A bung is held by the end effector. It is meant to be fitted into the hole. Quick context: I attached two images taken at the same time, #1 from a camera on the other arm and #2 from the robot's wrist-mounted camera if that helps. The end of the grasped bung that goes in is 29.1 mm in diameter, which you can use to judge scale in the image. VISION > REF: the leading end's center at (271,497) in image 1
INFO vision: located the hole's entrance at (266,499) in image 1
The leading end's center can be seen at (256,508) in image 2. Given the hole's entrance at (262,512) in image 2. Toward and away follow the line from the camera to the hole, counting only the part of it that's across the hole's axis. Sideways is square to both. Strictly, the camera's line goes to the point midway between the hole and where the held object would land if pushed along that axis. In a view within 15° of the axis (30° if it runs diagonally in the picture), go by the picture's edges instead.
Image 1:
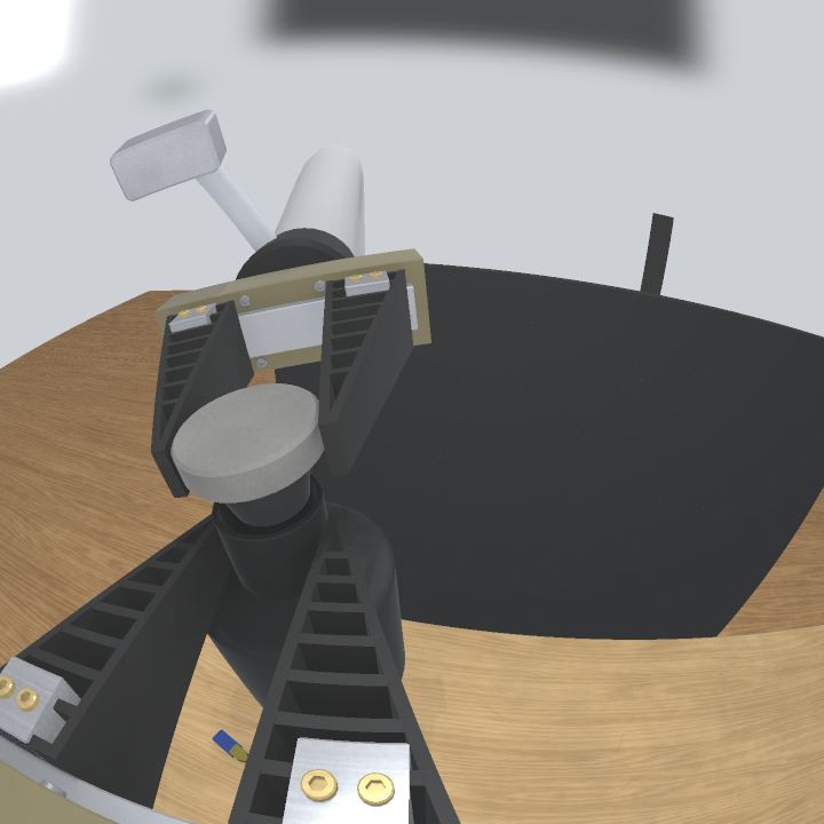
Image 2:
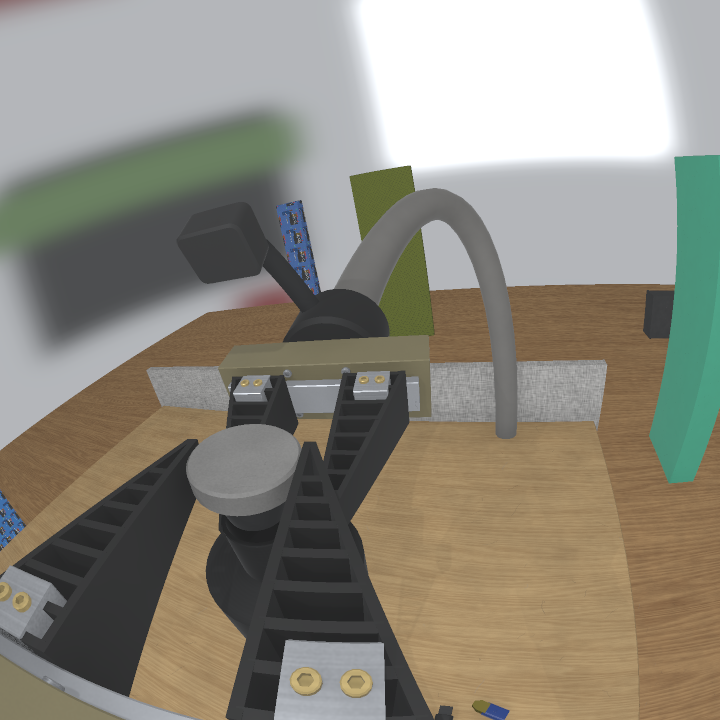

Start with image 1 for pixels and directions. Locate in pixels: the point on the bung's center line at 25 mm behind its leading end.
(243,424)
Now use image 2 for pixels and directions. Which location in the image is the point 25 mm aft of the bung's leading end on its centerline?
(242,457)
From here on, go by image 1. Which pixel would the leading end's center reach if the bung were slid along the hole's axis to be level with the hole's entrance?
(272,500)
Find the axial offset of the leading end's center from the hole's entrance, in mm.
1.1 mm
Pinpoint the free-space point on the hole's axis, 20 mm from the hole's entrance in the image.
(249,440)
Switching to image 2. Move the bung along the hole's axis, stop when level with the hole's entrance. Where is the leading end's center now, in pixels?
(257,510)
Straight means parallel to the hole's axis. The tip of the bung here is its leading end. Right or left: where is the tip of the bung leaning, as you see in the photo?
left
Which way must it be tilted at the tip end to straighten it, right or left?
right
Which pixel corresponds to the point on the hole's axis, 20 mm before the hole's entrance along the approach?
(247,473)
